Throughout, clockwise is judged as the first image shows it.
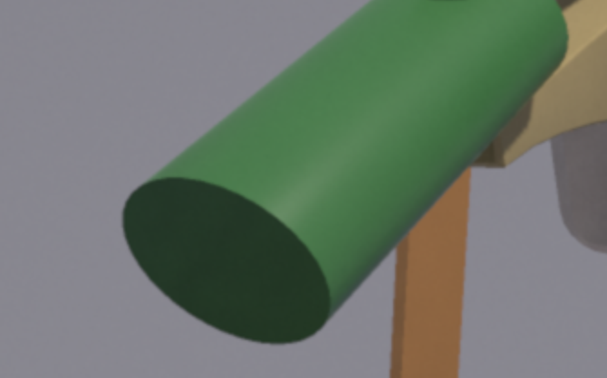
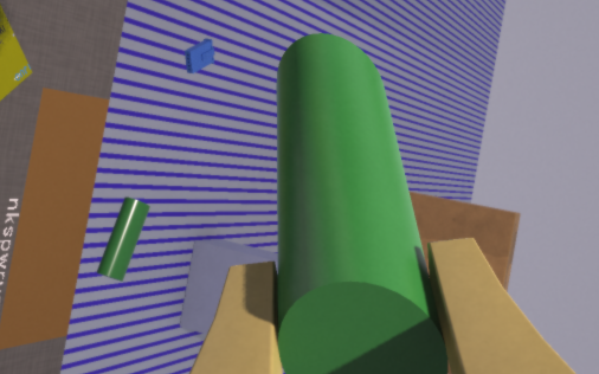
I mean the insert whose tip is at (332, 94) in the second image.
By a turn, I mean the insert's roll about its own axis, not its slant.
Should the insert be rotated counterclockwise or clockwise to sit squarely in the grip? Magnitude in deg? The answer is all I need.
17° counterclockwise
